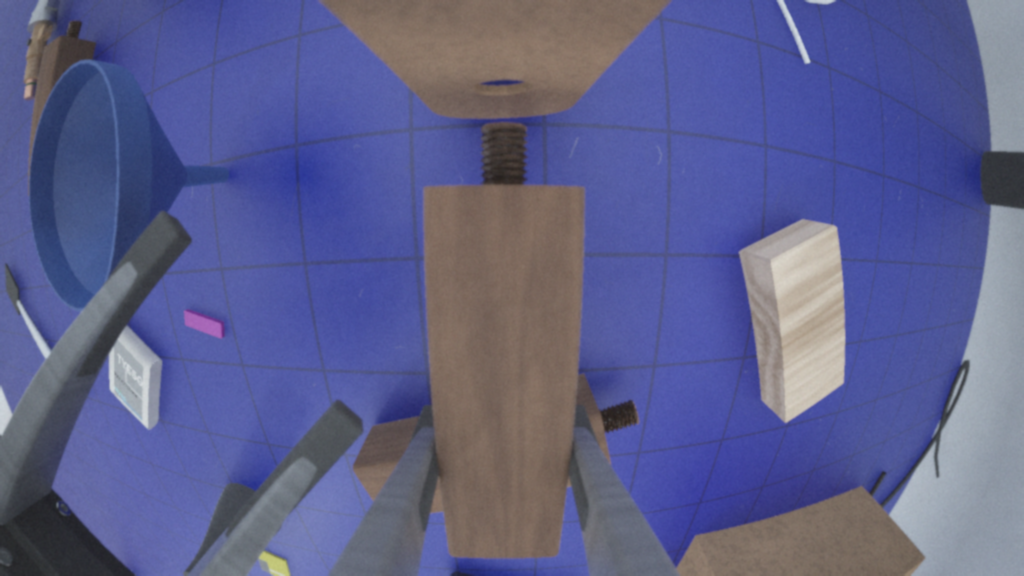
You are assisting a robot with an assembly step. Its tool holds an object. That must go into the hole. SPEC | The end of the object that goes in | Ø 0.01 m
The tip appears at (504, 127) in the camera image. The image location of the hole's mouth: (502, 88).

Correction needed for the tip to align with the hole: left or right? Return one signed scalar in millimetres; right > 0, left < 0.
0.0
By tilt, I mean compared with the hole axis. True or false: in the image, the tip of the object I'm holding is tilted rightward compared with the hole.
True
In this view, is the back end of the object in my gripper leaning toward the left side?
Yes
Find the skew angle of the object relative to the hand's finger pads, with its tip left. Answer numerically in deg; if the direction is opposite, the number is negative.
0
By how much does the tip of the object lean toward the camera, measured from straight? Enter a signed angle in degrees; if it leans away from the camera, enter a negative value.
-5°
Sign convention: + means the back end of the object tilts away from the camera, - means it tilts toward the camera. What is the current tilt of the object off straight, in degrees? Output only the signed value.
-5
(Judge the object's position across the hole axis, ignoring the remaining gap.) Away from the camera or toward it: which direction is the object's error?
Away from the camera.
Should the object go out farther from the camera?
No
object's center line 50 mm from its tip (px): (503, 358)
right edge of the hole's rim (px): (530, 87)
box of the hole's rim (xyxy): [474, 80, 530, 94]
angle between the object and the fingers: 88°
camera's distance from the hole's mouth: 8.1 cm
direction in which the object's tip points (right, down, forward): [0.00, -0.98, -0.19]
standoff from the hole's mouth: 8.0 mm
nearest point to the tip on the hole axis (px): (504, 125)
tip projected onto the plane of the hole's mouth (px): (502, 91)
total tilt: 6°
